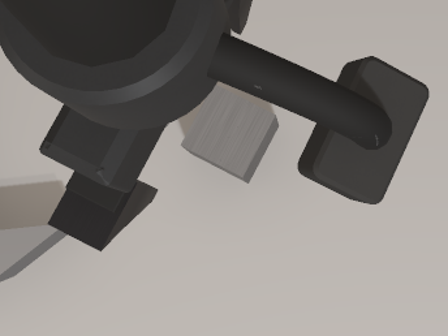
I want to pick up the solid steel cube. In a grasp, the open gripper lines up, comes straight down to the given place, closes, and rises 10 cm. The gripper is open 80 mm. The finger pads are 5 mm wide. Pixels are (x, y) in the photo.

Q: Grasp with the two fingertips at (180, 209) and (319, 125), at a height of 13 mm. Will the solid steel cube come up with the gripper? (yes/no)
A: no
